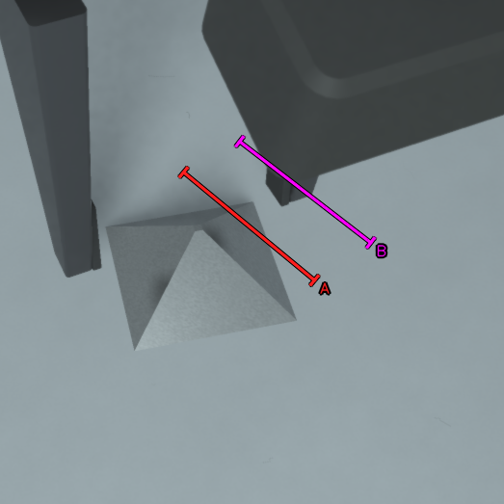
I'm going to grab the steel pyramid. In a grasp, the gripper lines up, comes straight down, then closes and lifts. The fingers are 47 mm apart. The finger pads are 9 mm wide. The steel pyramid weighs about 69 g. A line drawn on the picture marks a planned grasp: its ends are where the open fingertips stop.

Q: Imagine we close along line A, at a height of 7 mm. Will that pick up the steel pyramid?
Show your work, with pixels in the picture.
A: Open fingertips: [183, 172] and [314, 280]
Way in: clear.
The fingers overlap it by 3 mm from their tips.
They meet a corner or a slope.
That's too steep for friction to hold.
Answer: No
